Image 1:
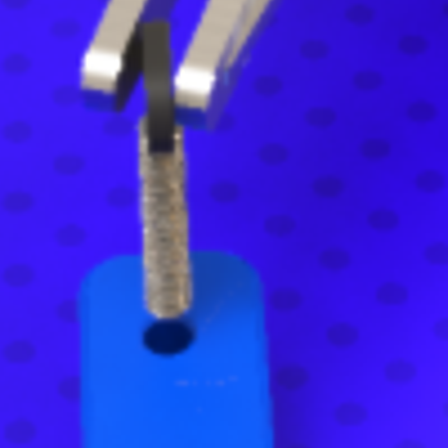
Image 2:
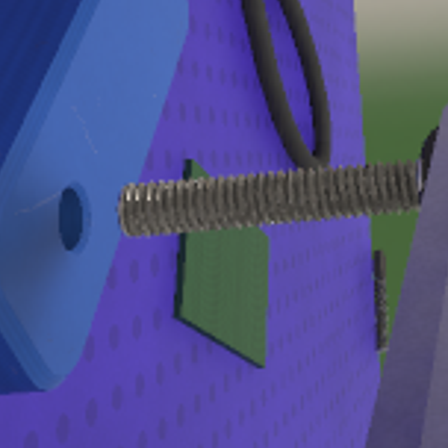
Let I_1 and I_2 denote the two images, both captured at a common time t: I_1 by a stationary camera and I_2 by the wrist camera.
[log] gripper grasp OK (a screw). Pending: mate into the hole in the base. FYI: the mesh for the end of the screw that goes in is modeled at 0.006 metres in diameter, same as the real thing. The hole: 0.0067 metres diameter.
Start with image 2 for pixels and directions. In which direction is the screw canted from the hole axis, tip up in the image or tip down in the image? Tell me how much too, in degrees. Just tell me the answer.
0 degrees
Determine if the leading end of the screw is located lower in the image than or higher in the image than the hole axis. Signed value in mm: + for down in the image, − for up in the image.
-0.3
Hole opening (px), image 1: [167, 334]
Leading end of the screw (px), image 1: [168, 304]
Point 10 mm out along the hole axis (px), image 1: [165, 280]
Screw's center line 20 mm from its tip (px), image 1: [163, 194]
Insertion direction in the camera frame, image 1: [0.01, 0.81, 0.59]
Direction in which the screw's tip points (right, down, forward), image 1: [0.01, 0.80, 0.59]
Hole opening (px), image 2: [75, 218]
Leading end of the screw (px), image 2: [126, 211]
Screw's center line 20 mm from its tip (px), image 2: [310, 194]
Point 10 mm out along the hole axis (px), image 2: [166, 210]
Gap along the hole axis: 5.7 mm
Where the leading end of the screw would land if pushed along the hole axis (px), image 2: [74, 215]
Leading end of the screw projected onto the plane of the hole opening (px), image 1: [169, 334]
